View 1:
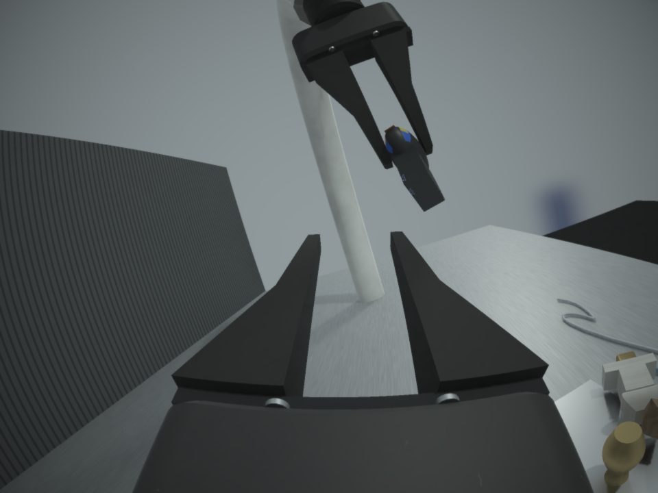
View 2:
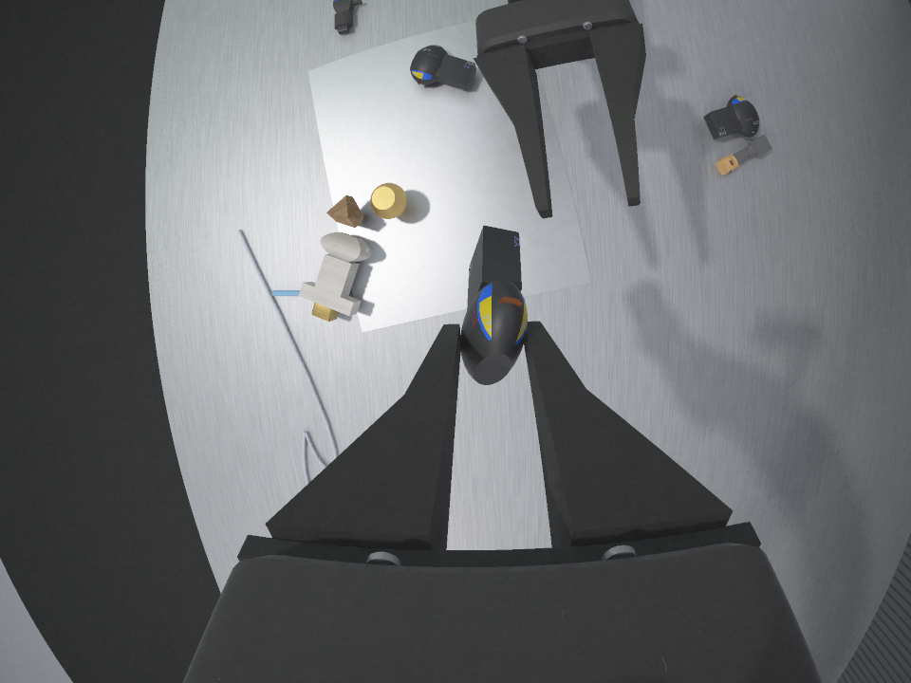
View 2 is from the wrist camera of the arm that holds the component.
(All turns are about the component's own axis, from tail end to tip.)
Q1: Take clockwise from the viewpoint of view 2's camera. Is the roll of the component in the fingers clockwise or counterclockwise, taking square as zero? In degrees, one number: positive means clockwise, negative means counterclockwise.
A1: 16

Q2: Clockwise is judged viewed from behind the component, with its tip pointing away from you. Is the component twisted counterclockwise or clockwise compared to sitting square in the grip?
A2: clockwise

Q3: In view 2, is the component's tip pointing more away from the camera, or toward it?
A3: away

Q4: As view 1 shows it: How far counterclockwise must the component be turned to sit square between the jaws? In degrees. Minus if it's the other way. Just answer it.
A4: -16
